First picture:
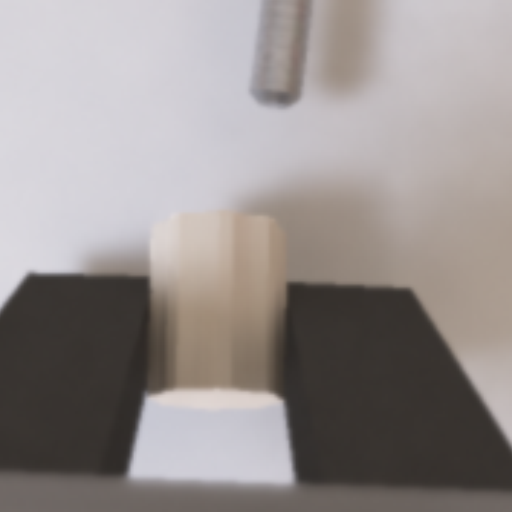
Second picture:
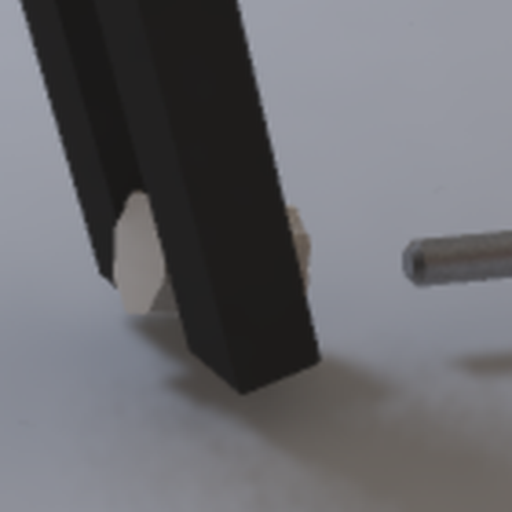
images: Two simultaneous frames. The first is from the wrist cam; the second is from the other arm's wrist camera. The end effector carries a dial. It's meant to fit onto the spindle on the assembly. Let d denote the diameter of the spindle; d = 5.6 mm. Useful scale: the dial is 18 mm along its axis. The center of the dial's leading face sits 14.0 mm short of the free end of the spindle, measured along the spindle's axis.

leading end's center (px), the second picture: (283, 264)
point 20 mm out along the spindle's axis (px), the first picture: (250, 289)
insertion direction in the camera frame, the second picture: [0.91, -0.16, 0.39]
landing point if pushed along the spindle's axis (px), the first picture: (235, 100)
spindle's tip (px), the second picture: (407, 264)
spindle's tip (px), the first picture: (273, 105)
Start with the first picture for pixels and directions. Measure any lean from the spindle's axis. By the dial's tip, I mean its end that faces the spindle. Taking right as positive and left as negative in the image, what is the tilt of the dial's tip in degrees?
-6°
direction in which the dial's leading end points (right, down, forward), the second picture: [0.83, -0.03, 0.56]
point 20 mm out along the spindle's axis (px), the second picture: (246, 280)
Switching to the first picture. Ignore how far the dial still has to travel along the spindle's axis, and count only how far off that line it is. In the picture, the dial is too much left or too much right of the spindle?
Too much left
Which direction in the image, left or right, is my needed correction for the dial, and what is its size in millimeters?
Right, 4.1 mm
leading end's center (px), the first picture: (218, 228)
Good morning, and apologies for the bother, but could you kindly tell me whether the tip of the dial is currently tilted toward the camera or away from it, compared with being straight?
Away
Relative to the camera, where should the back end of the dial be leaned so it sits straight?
Away from the camera
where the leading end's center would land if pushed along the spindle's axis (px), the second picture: (394, 253)
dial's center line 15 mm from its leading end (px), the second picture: (166, 255)
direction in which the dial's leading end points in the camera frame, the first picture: [0.01, -0.99, 0.11]
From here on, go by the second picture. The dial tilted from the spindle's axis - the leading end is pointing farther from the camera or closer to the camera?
farther
